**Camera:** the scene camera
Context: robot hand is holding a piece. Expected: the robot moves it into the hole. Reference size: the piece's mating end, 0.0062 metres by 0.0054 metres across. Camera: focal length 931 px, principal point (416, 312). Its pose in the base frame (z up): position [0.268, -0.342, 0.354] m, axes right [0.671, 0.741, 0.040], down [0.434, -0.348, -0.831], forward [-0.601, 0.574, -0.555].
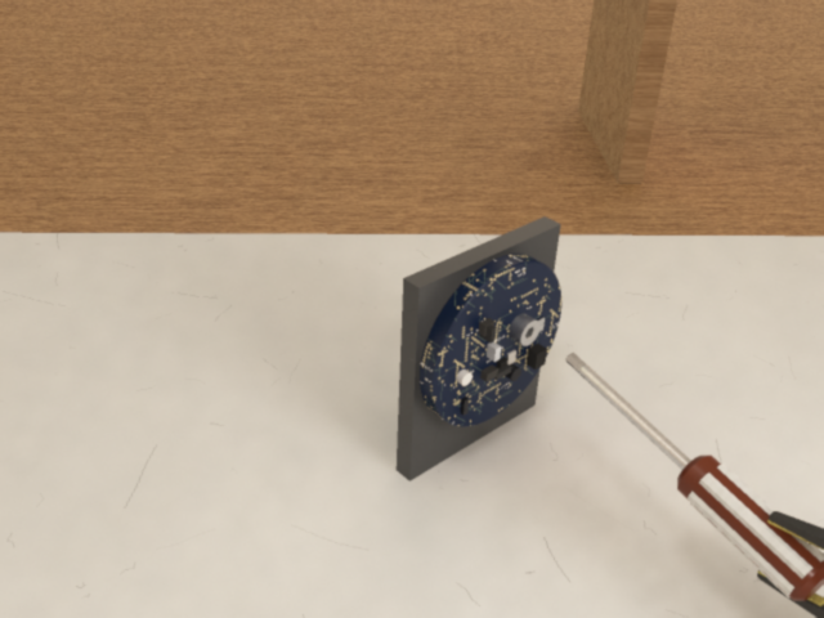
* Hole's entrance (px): (530, 333)
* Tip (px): (569, 356)
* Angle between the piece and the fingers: 18 degrees

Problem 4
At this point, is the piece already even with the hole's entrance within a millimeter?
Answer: No
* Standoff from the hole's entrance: 26 mm
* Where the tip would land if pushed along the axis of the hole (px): (530, 333)
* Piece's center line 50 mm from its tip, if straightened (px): (651, 406)

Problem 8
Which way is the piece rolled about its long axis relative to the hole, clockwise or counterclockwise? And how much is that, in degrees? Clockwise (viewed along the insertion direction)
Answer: Hard to tell from this view: probably between 43 degrees clockwise and 6 degrees counterclockwise. I'd look again from closer, or from another side.

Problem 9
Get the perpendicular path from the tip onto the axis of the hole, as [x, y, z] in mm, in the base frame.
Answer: [0.0, 0.0, 0.0]

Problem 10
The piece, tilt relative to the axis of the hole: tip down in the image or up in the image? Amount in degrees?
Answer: Up, 11 degrees

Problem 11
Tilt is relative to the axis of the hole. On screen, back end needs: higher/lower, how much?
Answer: Higher, 11°

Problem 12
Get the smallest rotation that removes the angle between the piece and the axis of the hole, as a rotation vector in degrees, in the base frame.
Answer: [0, -10, 5]
